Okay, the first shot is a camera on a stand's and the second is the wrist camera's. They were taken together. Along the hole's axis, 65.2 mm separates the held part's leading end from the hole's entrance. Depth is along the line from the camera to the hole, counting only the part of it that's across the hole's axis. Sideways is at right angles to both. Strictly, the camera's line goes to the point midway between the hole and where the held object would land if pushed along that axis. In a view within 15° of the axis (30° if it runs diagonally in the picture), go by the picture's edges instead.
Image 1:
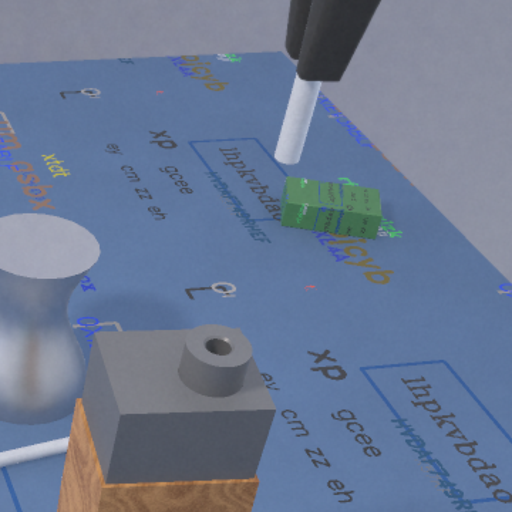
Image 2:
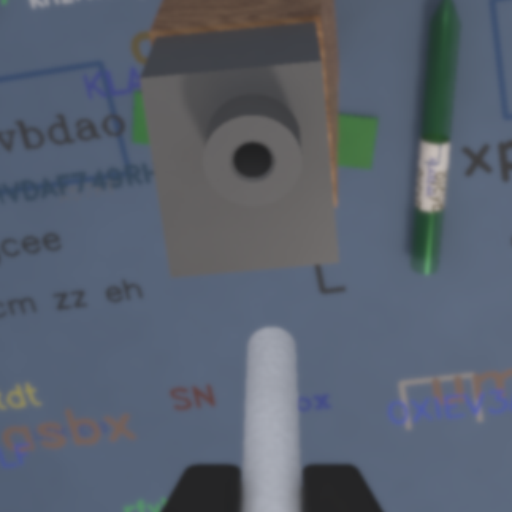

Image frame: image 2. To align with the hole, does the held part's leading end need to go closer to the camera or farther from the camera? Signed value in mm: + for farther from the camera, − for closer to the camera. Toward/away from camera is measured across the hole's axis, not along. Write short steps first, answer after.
Image 2: tip at (271, 347), hole at (252, 161)
Image 1: tip at (286, 157), hole at (219, 345)
Let g be the gap along the axis, d the offset away from image 2's camera, and s the offset to the right in image 2
s ≈ 3.5 mm
In image 2 it looks 23.6 mm out along the axis: 0.41 g + 0.91 d - 0.02 s = 23.6
In image 1 it looks 49.8 mm out along the axis: 0.79 g - 0.19 d - 0.59 s = 49.8
Solving: g = 64.9 mm, d = -3.2 mm
So: 3.2
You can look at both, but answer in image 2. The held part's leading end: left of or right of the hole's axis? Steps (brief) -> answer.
Tip at (271, 347), hole at (252, 161)
Gap along the axis ≈ 65.2 mm
Pushed straight in, it lands at (271, 147)
Its miss has a component of 18.3 px right
Scale that way ≈ 5.23 px/mm
Offset = 18.3 / 5.23 = 3.5 mm
So: Right
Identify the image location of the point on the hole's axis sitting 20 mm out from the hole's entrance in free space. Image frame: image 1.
(233, 290)
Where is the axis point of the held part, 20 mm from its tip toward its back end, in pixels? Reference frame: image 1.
(306, 86)
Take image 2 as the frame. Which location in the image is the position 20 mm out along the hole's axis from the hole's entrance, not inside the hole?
(250, 208)
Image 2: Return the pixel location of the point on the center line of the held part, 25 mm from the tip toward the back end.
(271, 489)
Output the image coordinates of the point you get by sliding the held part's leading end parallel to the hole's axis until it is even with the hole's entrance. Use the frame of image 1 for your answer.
(231, 353)
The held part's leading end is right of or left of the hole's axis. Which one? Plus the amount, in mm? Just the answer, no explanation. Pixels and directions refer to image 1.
Right, 4.0 mm
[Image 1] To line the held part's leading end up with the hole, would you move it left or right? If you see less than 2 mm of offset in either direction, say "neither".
Left
